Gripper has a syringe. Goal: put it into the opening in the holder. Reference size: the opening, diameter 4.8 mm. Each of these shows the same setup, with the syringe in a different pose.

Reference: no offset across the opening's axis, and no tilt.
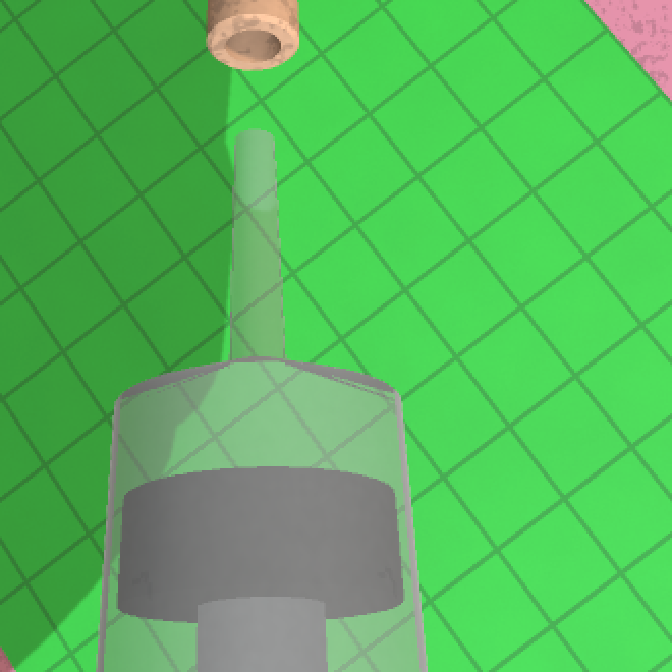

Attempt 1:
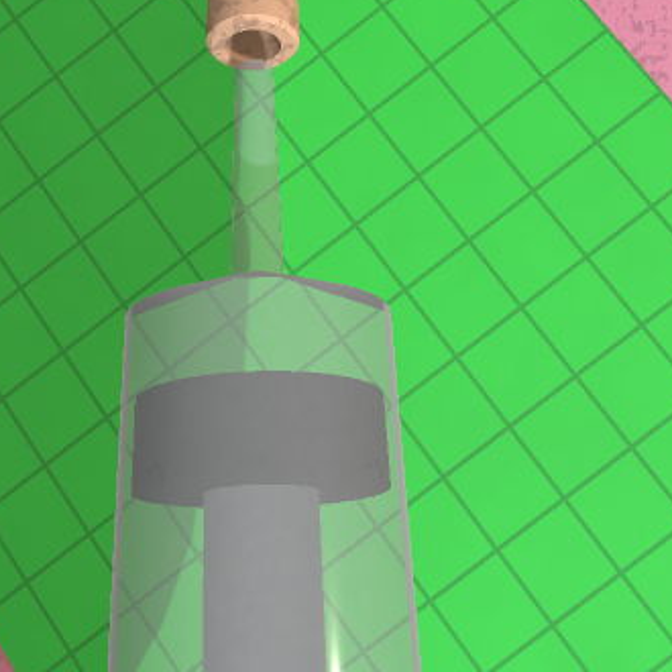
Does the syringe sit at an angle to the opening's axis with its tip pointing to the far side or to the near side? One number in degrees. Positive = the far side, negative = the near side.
-5
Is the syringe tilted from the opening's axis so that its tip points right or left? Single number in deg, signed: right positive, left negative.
0
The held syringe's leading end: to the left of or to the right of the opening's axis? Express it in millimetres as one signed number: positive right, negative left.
0
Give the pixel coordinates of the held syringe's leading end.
(253, 68)
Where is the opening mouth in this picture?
(253, 46)
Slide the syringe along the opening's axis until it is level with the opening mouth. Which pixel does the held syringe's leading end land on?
(253, 46)
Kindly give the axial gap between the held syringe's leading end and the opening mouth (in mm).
2 mm

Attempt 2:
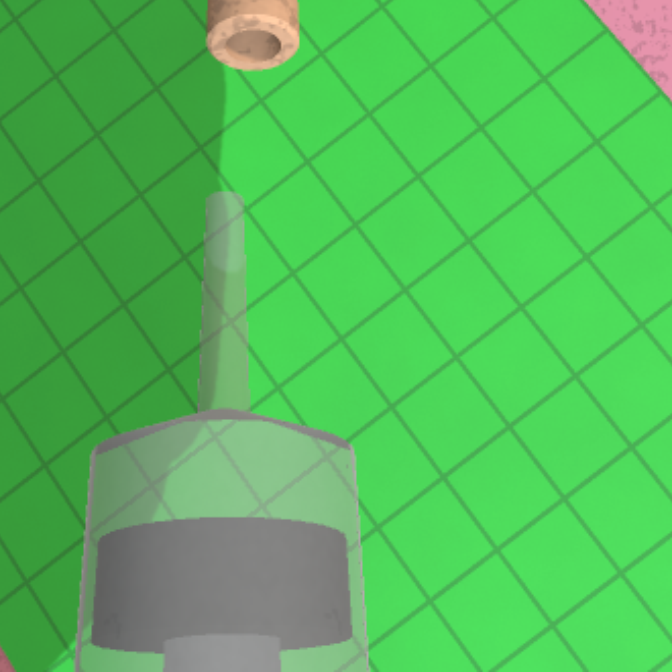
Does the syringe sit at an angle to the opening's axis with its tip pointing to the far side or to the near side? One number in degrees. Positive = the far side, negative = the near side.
0
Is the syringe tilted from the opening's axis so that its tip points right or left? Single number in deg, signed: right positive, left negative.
0
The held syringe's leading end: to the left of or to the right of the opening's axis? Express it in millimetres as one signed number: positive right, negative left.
-2
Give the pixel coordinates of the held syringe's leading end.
(224, 199)
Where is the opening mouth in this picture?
(253, 46)
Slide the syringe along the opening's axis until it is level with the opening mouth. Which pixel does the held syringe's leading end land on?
(225, 100)
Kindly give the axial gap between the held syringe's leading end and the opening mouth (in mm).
10 mm

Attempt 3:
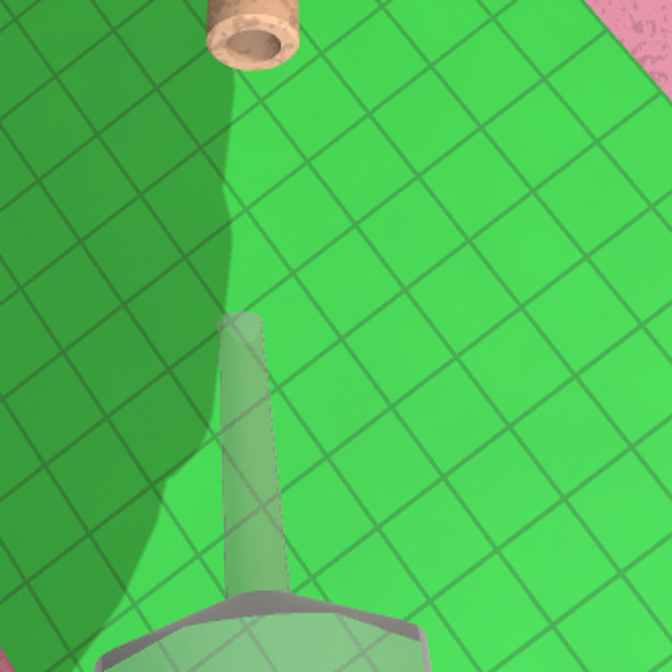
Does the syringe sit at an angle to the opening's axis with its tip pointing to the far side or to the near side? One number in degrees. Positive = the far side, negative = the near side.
6
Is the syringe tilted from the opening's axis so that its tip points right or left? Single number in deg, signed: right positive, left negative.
-3
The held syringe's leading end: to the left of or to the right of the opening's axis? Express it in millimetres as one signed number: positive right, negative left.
-1
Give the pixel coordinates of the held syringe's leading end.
(239, 321)
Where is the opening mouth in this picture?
(253, 46)
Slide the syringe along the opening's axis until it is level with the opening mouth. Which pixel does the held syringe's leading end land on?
(238, 54)
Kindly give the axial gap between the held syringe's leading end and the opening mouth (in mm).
24 mm

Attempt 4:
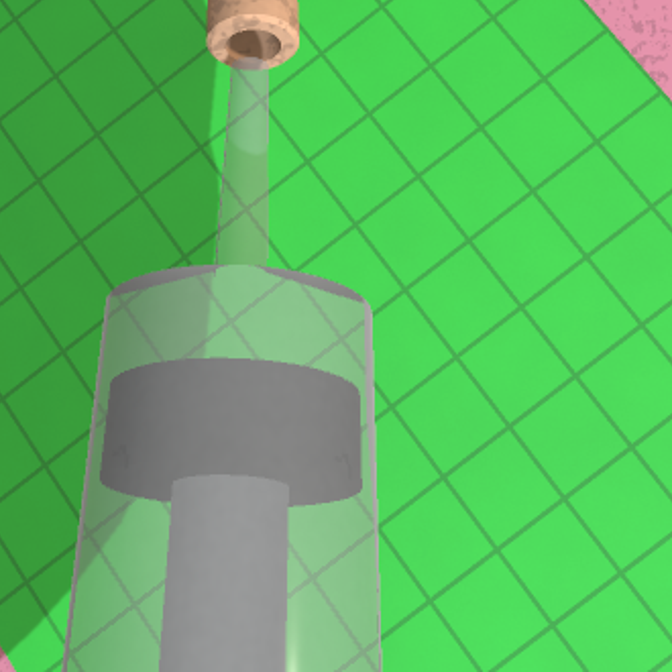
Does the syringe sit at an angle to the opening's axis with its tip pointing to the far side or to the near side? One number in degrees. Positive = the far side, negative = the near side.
-3
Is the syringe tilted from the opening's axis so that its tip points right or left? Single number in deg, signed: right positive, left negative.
3
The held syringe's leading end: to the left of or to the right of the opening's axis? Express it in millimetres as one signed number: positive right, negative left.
0
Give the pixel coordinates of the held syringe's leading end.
(250, 67)
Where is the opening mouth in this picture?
(253, 46)
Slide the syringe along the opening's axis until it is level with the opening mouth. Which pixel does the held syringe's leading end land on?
(250, 48)
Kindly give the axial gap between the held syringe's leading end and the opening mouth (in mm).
2 mm

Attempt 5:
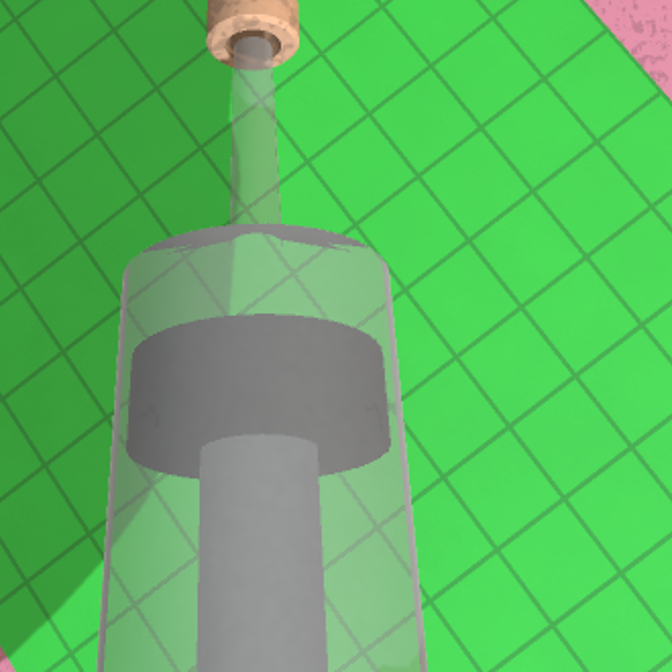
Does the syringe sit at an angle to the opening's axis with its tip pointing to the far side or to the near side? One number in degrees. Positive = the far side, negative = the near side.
0
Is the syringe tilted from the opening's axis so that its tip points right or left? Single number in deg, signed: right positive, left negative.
0
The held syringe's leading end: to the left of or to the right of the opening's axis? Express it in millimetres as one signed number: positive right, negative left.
0
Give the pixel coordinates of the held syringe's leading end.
(252, 47)
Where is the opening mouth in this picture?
(253, 46)
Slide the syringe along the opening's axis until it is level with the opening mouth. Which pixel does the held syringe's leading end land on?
(252, 46)
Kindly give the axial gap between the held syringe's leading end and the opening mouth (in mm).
0 mm

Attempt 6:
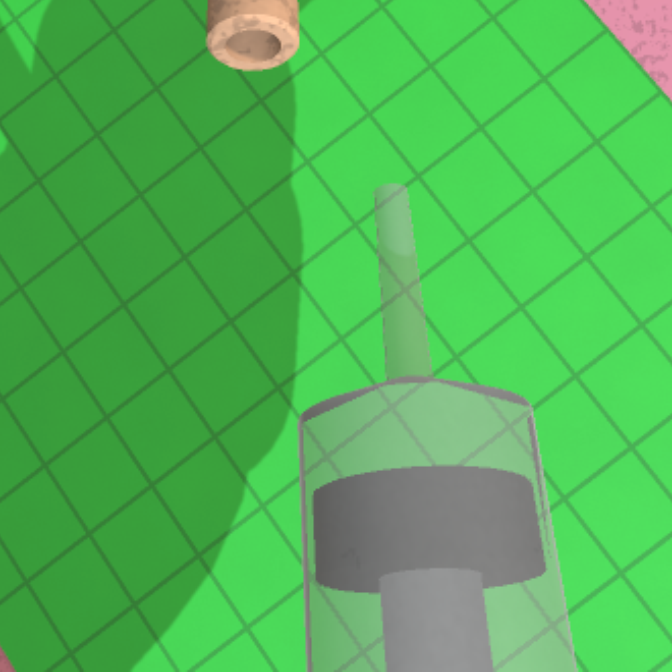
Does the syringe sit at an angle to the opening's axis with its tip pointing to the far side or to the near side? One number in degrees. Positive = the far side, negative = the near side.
0
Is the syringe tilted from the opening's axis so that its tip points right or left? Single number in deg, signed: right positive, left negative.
0
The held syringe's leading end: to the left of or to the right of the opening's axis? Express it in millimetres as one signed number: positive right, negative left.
12
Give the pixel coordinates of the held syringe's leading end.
(390, 191)
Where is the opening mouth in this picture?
(253, 46)
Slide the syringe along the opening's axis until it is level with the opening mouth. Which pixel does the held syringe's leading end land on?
(385, 140)
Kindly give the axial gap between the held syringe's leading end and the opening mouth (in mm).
6 mm

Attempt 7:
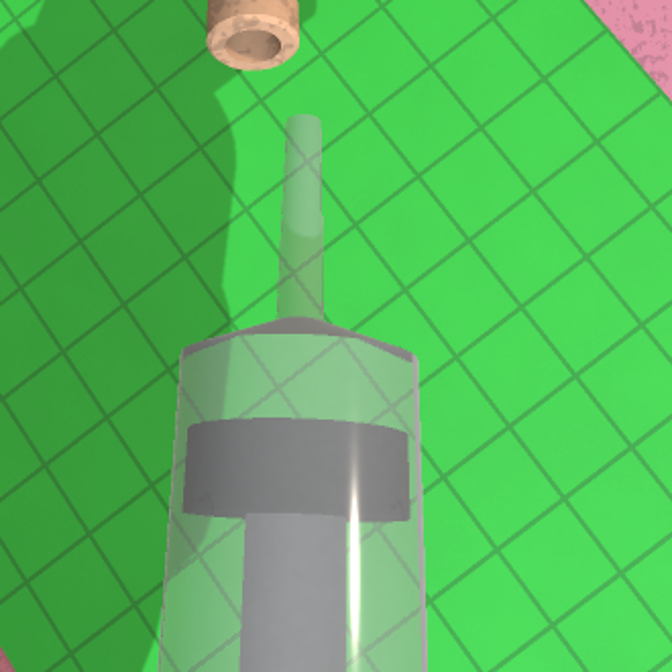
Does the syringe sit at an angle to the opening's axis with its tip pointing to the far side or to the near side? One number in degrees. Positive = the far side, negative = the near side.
-8
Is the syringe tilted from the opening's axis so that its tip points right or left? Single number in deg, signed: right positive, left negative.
3
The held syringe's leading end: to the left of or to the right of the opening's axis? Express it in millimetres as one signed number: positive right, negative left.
4
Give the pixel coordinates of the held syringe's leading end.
(303, 121)
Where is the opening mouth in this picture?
(253, 46)
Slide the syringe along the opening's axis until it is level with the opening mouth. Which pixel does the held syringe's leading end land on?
(303, 103)
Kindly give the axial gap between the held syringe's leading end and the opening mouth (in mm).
2 mm
